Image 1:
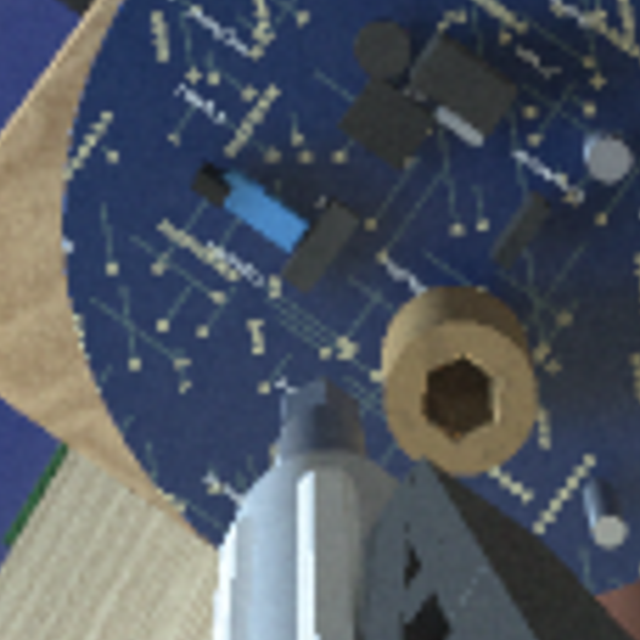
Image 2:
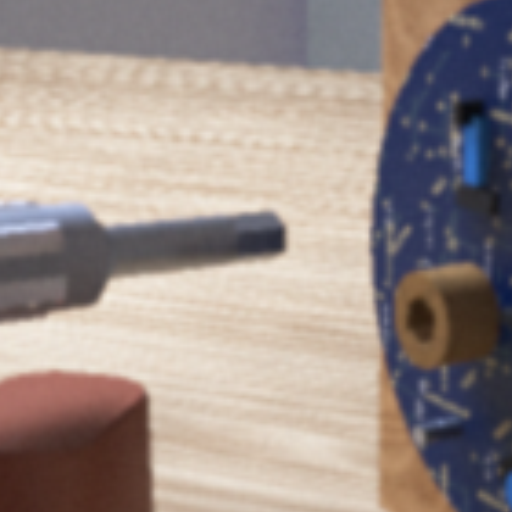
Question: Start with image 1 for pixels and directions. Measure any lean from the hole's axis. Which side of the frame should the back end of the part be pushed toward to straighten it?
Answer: Left
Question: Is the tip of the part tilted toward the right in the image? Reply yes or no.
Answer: no
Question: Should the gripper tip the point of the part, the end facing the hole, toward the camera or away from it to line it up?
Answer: Toward the camera
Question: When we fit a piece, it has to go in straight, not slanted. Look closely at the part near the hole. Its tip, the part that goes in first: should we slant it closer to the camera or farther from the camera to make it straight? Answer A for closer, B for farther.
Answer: A
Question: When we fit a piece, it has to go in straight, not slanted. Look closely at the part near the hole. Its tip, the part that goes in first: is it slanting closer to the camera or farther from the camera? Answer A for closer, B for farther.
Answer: B
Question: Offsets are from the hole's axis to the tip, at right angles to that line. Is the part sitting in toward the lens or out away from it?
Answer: in
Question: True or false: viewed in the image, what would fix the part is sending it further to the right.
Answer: True
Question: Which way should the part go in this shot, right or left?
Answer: It should go right.
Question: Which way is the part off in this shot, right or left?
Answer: It's off to the left.
